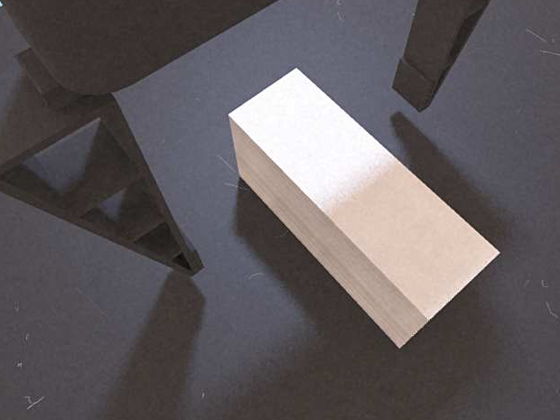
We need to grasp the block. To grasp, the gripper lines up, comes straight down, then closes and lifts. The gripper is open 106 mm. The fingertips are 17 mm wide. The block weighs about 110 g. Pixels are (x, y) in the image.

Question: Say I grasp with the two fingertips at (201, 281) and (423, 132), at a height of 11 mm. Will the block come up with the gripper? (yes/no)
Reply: yes
